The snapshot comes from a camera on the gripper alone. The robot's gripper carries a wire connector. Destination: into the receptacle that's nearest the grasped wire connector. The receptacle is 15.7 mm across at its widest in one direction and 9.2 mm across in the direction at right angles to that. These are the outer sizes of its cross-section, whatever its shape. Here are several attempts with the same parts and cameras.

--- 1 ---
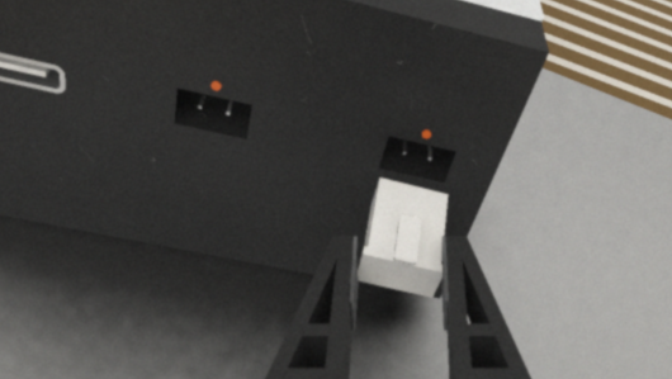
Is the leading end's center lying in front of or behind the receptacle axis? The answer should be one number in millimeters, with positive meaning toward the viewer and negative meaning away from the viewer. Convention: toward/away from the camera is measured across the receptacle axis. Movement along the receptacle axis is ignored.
-2
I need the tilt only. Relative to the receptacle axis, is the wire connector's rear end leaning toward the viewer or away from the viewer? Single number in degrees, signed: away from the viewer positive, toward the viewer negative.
8
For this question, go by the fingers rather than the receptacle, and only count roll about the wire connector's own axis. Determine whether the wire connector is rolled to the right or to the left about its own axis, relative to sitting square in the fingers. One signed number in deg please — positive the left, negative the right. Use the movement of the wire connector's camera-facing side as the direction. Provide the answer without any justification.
-14
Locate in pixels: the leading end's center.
(409, 197)
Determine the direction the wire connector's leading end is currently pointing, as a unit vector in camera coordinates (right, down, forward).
[0.10, -0.80, 0.60]

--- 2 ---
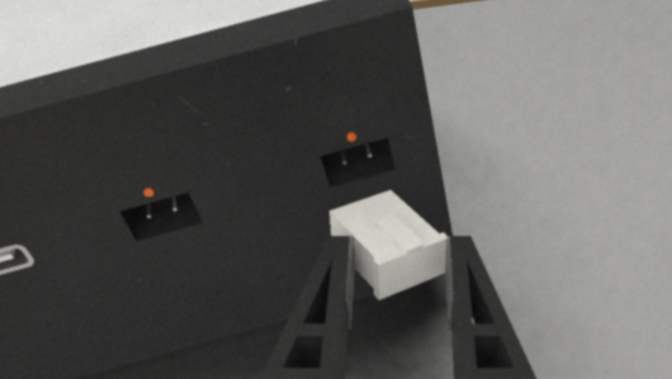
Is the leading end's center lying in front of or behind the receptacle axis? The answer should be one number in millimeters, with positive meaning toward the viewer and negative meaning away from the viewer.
-4
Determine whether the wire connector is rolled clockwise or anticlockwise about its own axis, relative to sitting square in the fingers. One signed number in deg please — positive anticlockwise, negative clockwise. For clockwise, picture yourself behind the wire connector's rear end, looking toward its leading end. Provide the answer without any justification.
-1
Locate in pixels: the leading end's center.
(360, 215)
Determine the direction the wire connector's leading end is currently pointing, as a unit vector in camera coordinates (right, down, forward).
[-0.54, -0.54, 0.64]

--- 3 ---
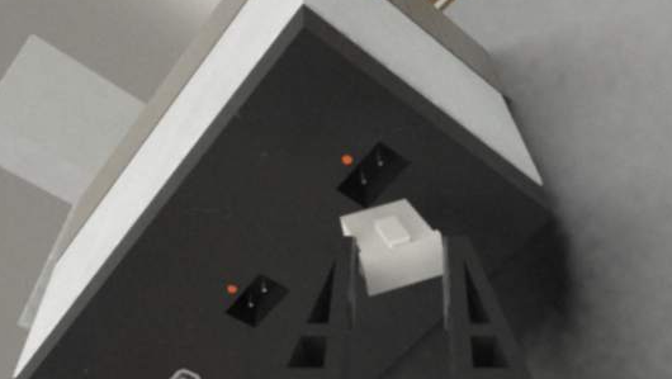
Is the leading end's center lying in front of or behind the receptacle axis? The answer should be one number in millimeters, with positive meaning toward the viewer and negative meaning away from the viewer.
-6
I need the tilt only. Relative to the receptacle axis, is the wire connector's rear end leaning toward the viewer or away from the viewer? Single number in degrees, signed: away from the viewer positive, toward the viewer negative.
-10
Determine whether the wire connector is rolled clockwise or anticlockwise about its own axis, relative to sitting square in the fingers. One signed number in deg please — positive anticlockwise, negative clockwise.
10
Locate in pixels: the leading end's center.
(376, 224)
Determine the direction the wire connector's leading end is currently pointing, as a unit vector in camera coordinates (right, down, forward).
[-0.30, -0.43, 0.85]

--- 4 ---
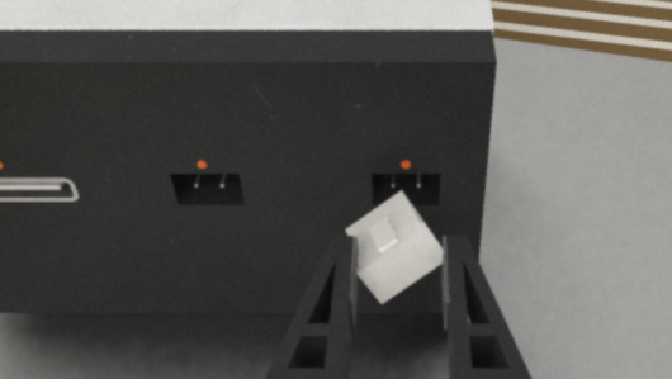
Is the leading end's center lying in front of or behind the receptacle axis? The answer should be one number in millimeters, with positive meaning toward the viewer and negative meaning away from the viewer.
-1
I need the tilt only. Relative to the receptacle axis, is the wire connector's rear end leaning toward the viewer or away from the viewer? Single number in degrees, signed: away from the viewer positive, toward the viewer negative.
-18
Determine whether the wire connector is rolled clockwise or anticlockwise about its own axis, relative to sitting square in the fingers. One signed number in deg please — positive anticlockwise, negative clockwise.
33
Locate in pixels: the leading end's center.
(383, 223)
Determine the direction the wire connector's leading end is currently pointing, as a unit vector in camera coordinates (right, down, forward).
[-0.20, -0.45, 0.87]

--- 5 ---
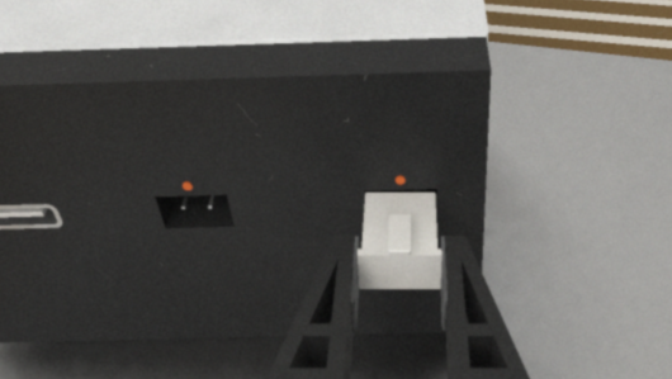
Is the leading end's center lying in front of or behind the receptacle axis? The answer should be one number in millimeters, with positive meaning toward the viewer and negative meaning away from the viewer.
0
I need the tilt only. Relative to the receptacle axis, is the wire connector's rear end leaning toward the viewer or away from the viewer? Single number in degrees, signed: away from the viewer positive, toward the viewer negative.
-3
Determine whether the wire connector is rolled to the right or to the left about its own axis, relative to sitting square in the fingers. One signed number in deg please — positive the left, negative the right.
0
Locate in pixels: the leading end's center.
(400, 207)
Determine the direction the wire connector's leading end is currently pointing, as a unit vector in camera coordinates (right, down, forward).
[0.00, -0.67, 0.74]
